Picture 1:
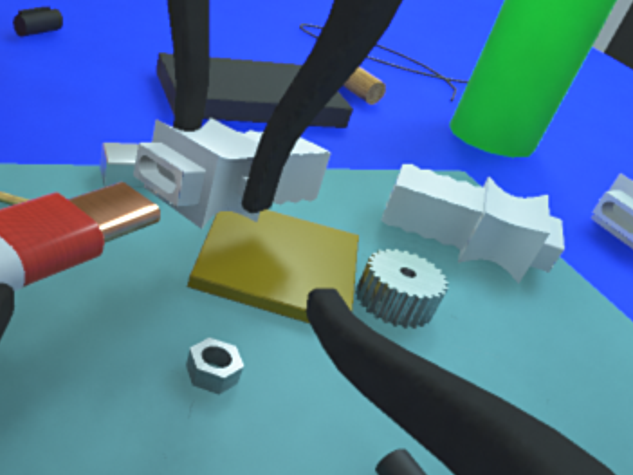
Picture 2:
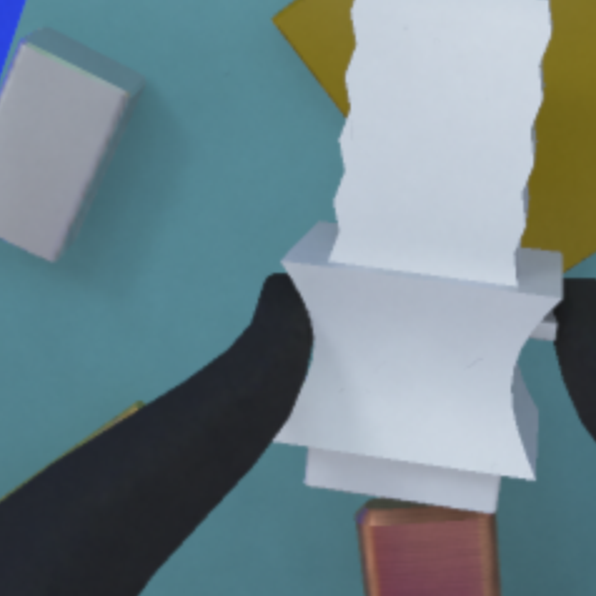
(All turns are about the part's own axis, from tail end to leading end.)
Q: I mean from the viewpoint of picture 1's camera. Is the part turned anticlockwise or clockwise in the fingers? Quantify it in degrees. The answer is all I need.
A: 6° anticlockwise

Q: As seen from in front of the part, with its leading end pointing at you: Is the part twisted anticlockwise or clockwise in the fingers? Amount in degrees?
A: 6° anticlockwise

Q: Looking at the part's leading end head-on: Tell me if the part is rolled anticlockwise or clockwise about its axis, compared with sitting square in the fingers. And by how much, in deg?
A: 6° anticlockwise
